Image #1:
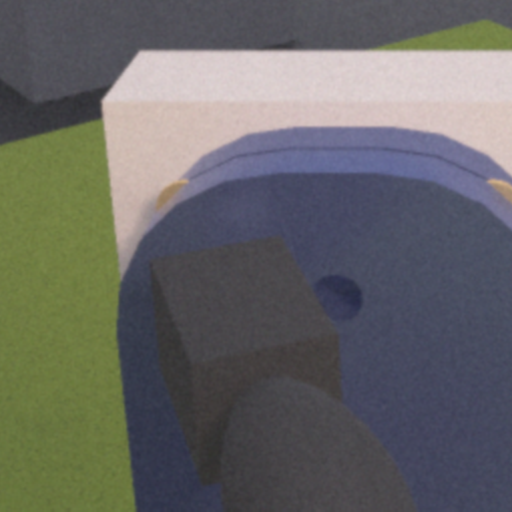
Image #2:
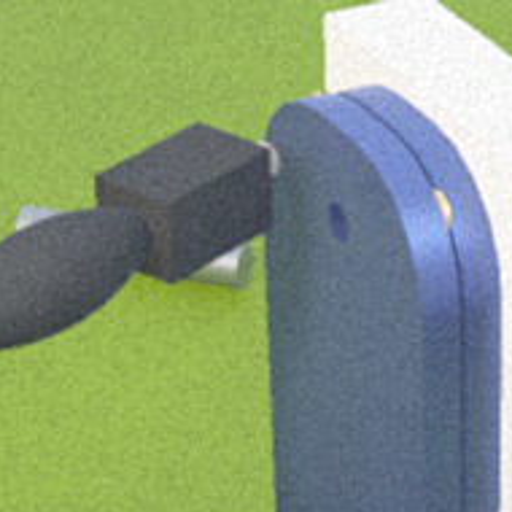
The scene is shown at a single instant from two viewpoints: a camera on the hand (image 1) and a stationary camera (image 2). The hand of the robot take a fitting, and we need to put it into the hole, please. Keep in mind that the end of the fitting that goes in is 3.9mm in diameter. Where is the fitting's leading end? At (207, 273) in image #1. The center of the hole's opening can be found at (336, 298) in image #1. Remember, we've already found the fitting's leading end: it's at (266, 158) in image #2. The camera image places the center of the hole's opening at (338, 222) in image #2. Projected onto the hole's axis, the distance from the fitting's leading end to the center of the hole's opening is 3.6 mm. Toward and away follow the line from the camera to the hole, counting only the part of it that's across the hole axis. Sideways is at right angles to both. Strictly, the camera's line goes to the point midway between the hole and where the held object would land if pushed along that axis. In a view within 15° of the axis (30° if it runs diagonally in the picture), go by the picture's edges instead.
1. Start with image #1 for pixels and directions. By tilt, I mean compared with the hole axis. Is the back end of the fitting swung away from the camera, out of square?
No
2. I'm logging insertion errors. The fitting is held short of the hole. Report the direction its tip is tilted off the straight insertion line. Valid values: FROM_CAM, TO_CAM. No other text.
FROM_CAM
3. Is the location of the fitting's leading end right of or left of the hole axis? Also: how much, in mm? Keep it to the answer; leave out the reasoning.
11 mm left
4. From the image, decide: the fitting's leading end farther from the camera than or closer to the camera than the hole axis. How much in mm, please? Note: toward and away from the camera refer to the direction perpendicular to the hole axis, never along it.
0 mm
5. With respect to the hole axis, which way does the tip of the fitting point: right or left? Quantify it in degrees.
22° left
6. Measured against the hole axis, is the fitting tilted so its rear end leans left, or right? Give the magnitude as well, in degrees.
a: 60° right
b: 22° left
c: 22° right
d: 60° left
c
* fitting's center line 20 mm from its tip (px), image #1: (265, 399)
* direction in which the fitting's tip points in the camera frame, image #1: [-0.40, -0.30, 0.87]
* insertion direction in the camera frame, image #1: [0.00, -0.33, 0.94]
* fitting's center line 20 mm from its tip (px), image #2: (142, 225)
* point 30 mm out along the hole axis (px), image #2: (79, 287)
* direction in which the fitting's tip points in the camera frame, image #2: [0.53, -0.47, 0.70]
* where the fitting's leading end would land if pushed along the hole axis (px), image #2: (295, 151)
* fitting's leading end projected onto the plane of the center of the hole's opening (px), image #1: (217, 252)
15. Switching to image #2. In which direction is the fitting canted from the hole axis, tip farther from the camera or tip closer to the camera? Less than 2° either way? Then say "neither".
farther
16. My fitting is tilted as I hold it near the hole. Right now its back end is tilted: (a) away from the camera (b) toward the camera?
b
